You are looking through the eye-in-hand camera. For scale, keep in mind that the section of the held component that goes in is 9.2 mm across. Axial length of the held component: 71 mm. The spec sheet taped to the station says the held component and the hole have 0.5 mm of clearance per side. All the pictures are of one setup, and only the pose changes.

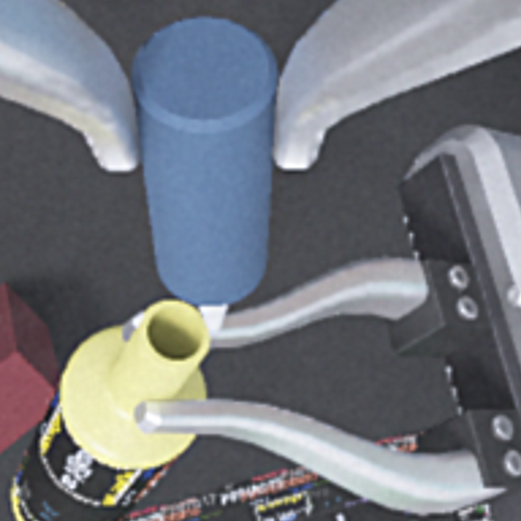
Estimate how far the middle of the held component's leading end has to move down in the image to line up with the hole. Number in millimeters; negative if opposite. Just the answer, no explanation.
-1.1

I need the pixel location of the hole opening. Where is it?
(174, 333)

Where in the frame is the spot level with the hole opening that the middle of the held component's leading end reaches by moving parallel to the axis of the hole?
(202, 343)

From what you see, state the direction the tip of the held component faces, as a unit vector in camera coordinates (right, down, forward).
[-0.03, 0.50, 0.87]

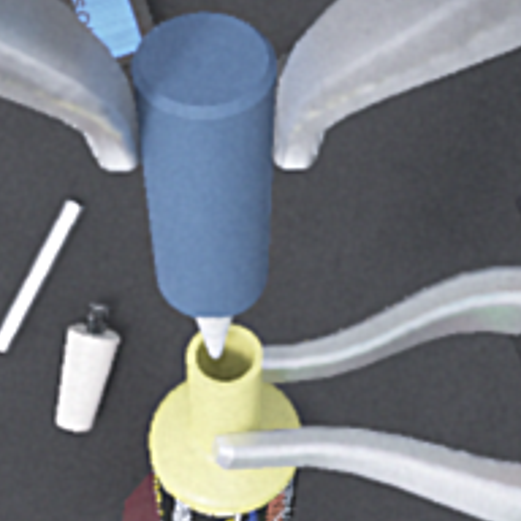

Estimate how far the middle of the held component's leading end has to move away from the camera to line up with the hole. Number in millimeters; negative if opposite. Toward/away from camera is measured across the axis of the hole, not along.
0.4

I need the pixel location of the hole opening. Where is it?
(225, 356)

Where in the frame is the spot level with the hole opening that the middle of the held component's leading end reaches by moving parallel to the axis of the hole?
(215, 358)

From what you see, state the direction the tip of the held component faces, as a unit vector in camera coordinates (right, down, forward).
[-0.03, 0.57, 0.82]

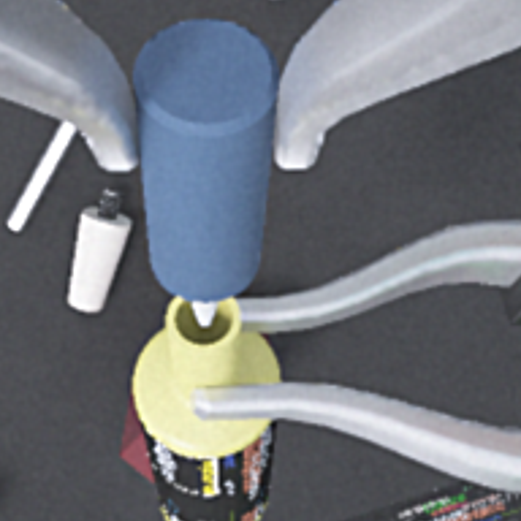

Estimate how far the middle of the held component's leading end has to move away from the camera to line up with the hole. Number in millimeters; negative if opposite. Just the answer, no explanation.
1.4

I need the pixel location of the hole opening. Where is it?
(203, 318)

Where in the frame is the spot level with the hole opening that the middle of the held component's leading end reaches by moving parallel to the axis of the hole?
(205, 325)

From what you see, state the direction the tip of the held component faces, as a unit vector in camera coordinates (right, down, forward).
[-0.06, 0.48, 0.88]
